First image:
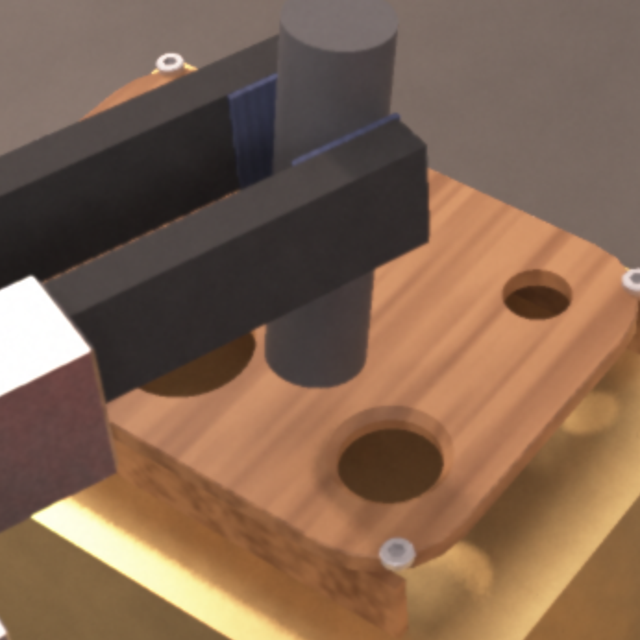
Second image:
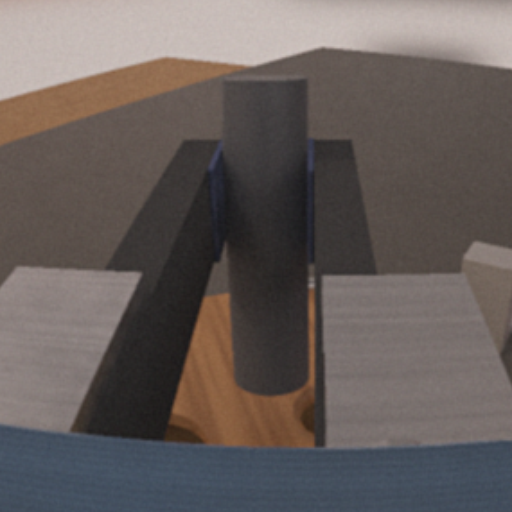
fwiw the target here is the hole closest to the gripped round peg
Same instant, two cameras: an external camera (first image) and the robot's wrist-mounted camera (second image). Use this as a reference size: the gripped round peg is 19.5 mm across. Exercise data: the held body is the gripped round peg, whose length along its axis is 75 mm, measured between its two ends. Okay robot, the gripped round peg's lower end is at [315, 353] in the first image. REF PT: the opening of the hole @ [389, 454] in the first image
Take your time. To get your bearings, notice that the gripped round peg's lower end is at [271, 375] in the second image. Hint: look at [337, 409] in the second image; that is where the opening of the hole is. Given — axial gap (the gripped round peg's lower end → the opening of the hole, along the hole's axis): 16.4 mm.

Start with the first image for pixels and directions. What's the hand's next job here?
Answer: Swing the gripped round peg's back end 7.0° to the left and 4.3° toward the viewer, pivoting on its leading end. Move the gripped round peg 12.5 mm to the right and 12.7 mm toward the viewer. Then guide it straight in.
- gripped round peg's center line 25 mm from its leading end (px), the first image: [322, 252]
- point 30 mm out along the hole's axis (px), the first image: [383, 348]
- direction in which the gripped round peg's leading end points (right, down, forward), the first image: [-0.09, 0.74, 0.67]
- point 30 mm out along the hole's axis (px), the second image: [339, 323]
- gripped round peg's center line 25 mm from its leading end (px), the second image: [268, 288]
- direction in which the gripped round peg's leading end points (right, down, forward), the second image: [0.00, 0.98, 0.20]
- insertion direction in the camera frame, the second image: [0.00, 0.94, 0.33]
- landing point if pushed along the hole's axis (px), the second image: [274, 420]
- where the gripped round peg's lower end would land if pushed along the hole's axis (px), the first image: [321, 409]
